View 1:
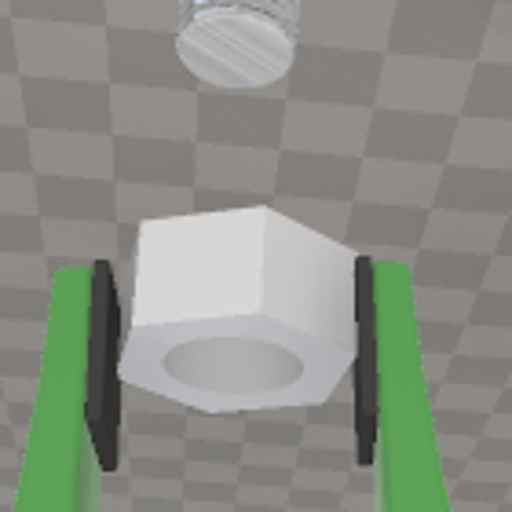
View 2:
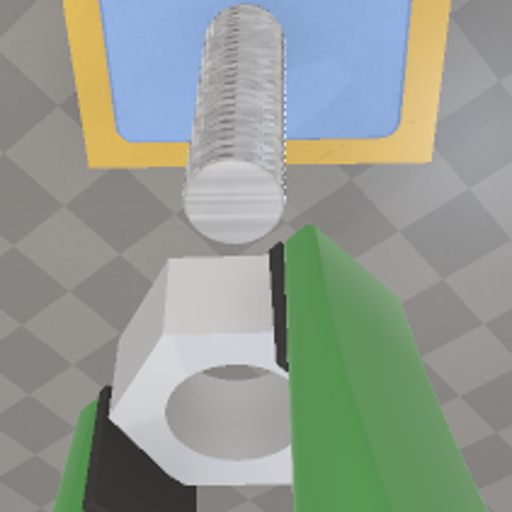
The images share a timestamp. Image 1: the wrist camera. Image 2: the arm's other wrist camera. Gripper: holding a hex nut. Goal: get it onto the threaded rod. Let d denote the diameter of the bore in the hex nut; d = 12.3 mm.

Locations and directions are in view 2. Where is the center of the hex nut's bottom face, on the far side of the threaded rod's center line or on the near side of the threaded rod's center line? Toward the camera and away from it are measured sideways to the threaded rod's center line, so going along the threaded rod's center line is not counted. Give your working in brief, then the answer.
View 2: leading end at (236, 334), threaded rod at (233, 205)
View 1: leading end at (239, 263), threaded rod at (235, 54)
Let g be the gap along the axis, d the offset away from view 2's camera, and s the offset to the right in view 2
s ≈ 1.1 mm
In view 2 it looks 12.1 mm out along the axis: 0.56 g + 0.83 d - 0.01 s = 12.1
In view 1 it looks 18.5 mm out along the axis: 0.78 g + 0.45 d + 0.42 s = 18.5
Solving: g = 24.1 mm, d = -1.7 mm
Final answer: Near side
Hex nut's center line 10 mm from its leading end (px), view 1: (233, 364)
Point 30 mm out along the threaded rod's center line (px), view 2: (220, 392)
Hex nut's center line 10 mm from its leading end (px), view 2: (236, 413)
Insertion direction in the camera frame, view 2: [0.07, -0.67, 0.74]
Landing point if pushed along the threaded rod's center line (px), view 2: (244, 193)
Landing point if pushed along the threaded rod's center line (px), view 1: (255, 54)
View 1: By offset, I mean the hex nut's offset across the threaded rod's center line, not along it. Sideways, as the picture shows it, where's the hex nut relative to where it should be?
Too far right
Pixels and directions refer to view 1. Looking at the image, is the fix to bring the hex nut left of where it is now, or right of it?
The fix is to bring it left.
